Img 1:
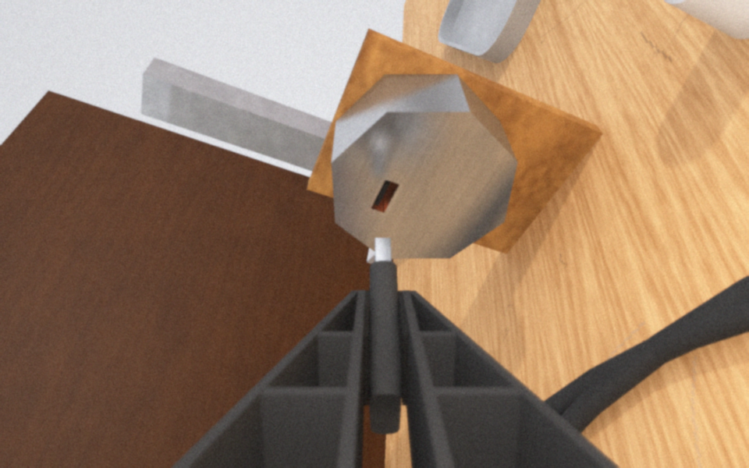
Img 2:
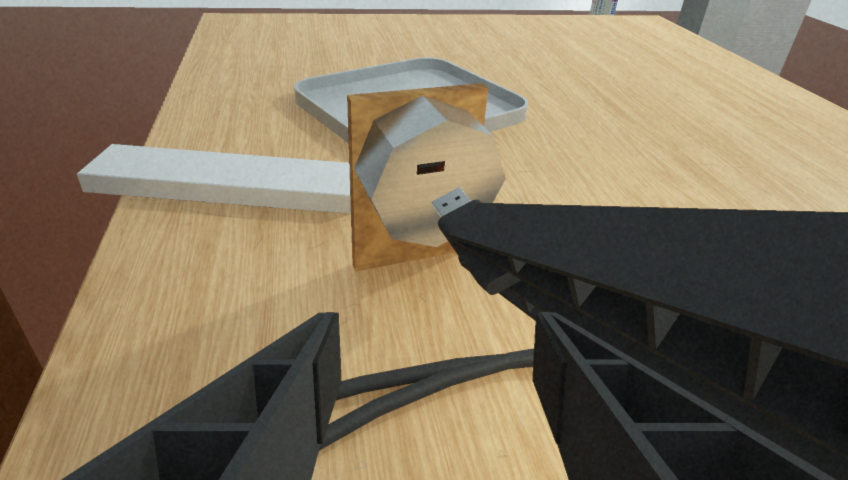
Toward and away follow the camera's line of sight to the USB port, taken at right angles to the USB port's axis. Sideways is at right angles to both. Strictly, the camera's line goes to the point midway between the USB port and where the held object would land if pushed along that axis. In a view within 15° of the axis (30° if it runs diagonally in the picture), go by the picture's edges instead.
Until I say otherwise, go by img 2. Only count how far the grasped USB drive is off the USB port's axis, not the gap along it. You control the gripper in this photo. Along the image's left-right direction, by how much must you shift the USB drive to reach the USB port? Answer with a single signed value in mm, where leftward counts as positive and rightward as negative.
-2 mm
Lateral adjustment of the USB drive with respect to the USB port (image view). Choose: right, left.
Right
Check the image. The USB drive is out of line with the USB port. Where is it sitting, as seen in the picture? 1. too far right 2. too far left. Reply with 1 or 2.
2
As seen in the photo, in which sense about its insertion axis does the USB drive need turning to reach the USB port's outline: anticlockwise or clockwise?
clockwise
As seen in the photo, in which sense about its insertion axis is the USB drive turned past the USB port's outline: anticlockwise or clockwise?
anticlockwise
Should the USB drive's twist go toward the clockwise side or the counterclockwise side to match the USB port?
clockwise
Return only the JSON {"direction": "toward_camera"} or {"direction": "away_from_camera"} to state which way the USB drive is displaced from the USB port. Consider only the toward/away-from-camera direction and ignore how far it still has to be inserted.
{"direction": "toward_camera"}
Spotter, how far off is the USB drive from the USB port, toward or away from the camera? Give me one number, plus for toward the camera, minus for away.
+2 mm
